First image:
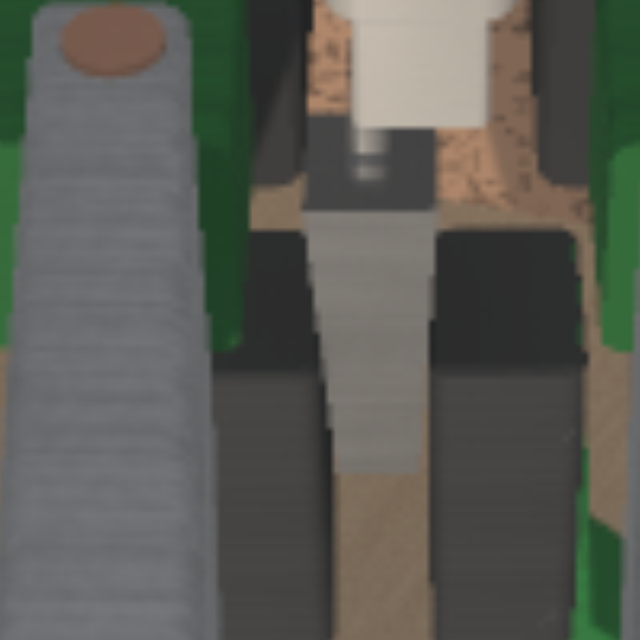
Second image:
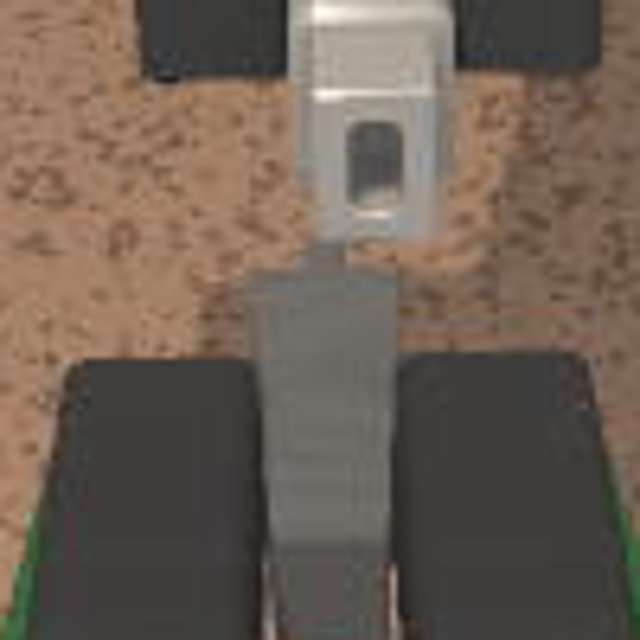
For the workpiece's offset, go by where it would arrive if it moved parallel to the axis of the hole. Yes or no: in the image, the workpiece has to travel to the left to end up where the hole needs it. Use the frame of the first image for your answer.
No
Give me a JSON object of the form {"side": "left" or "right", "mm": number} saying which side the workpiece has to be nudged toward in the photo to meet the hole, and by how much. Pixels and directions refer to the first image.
{"side": "right", "mm": 3}
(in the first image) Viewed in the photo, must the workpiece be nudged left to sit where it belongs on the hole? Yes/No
No
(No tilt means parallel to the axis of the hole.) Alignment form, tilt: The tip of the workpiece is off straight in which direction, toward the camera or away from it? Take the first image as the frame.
The tip is off straight by 3° away from the camera.
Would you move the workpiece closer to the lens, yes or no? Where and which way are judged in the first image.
Yes
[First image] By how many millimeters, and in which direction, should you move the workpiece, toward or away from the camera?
6 mm toward the camera
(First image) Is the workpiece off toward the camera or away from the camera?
away from the camera
